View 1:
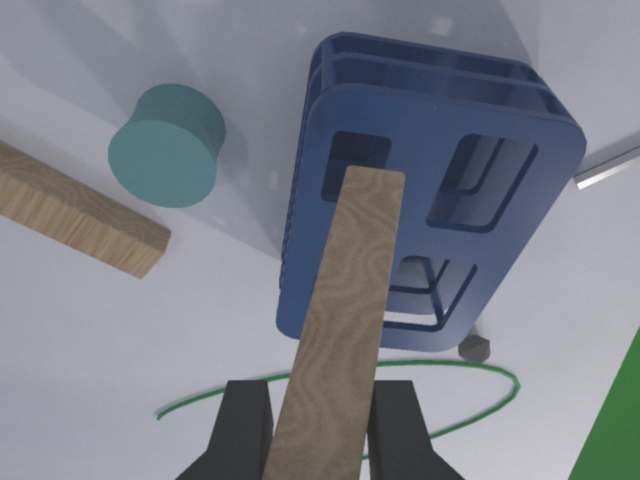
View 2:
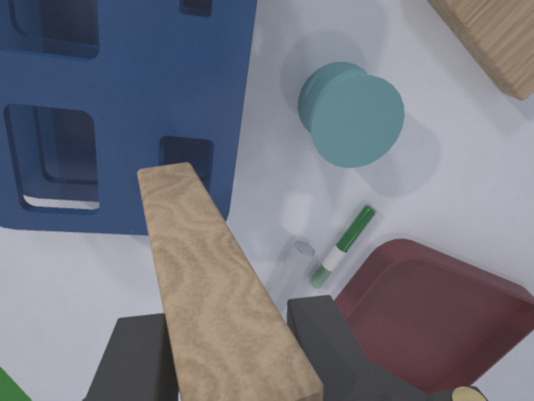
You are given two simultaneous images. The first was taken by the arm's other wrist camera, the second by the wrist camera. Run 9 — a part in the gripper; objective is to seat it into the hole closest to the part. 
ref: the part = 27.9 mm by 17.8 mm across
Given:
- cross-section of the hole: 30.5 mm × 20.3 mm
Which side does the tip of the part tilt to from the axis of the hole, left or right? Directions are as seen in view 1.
right

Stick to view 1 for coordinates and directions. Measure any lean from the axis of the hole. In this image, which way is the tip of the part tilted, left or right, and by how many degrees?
Right, 13.2 degrees

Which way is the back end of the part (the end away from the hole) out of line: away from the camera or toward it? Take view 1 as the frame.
Away from the camera

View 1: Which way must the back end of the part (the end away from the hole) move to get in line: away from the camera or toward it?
Toward it

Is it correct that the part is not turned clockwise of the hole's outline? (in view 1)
Yes

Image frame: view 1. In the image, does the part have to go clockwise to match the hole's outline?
Yes.

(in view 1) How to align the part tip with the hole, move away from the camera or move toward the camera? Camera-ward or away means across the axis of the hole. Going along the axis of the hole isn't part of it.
away

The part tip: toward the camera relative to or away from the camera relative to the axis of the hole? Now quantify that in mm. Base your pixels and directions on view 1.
toward, 1 mm
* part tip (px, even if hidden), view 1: (373, 199)
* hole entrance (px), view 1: (354, 171)
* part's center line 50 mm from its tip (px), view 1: (345, 334)
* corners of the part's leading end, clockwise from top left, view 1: (350, 165), (402, 172), (393, 229), (347, 222)
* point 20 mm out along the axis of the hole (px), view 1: (357, 207)
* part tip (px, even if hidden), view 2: (169, 202)
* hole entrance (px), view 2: (185, 174)
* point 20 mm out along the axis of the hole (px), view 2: (183, 200)
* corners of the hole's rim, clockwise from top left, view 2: (159, 134), (215, 140), (208, 209), (157, 206)
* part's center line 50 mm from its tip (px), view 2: (198, 284)
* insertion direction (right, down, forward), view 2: [-0.14, -0.51, 0.85]
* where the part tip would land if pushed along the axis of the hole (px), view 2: (172, 178)
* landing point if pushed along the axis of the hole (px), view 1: (368, 167)
